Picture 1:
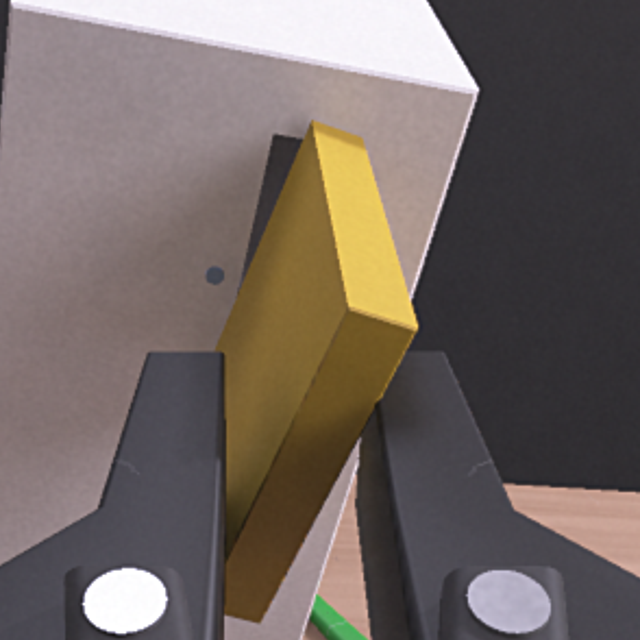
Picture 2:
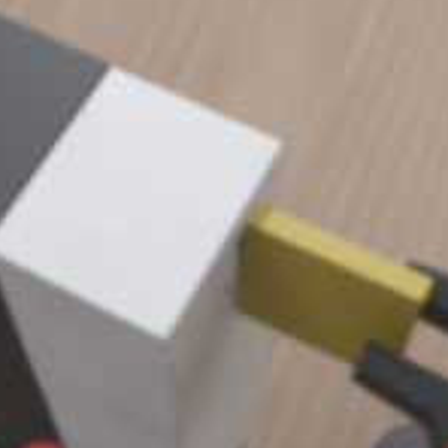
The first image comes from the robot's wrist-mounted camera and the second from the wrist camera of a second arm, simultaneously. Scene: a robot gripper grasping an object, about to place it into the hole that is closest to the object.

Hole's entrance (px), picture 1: [273, 284]
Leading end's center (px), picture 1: [278, 261]
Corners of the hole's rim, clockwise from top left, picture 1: [273, 133], [344, 146], [274, 413], [212, 404]
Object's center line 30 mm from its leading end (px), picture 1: [295, 433]
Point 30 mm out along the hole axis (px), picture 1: [288, 460]
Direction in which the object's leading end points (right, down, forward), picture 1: [-0.02, -0.54, 0.84]
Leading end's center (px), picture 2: [244, 258]
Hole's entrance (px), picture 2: [244, 264]
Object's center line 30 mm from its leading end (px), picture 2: [381, 321]
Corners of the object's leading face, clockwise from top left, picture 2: [258, 201], [244, 291], [232, 310], [245, 221]
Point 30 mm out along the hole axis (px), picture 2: [379, 326]
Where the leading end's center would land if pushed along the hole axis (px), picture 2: [244, 258]
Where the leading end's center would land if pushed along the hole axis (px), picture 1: [278, 260]
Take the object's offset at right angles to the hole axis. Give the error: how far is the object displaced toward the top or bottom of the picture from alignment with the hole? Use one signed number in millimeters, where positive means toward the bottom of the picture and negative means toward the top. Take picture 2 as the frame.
-1 mm
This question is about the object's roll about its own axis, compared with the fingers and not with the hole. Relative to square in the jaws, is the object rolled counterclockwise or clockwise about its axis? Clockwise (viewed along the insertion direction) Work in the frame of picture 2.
Clockwise
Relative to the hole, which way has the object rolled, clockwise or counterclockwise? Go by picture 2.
Clockwise
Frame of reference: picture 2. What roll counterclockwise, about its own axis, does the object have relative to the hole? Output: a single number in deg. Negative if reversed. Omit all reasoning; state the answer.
-9
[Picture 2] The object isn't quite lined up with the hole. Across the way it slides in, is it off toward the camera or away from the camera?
toward
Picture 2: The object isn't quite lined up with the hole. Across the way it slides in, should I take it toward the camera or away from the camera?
away
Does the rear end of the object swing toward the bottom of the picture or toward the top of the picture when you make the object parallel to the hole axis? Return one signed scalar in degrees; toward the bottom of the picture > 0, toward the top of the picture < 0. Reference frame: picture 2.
0
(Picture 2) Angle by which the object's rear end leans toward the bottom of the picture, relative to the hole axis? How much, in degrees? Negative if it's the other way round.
0
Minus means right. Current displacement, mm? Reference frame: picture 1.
-1 mm
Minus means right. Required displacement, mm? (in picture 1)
1 mm
